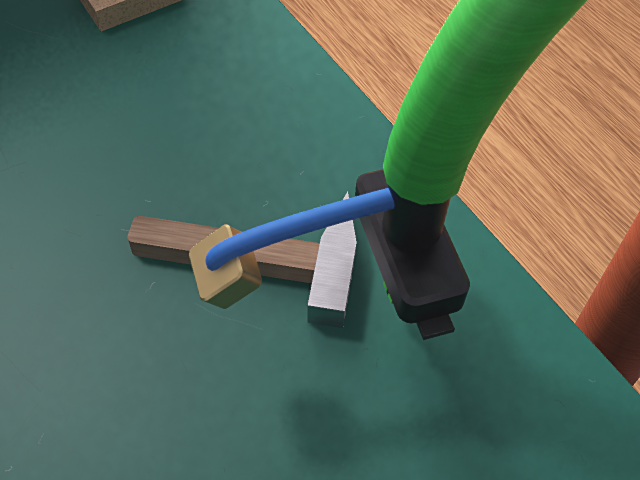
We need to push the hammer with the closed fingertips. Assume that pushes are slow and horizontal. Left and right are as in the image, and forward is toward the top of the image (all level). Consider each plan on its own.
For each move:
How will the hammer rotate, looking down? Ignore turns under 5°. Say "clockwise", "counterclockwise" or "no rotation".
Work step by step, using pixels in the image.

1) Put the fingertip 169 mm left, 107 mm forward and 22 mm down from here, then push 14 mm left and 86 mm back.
Center of mass: (325, 266)
Path: (192, 192) to (166, 279)
Looking along the push, its line passes 124 mm right of the center of mass.
Pushing on the right turns it counterclockwise.
Answer: counterclockwise

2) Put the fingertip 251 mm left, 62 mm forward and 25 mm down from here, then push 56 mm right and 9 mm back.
Center of mass: (325, 266)
Path: (89, 236) to (156, 247)
Looking along the push, its line passes 1 mm right of the center of mass.
That leaves almost no lever to turn it.
Answer: no rotation
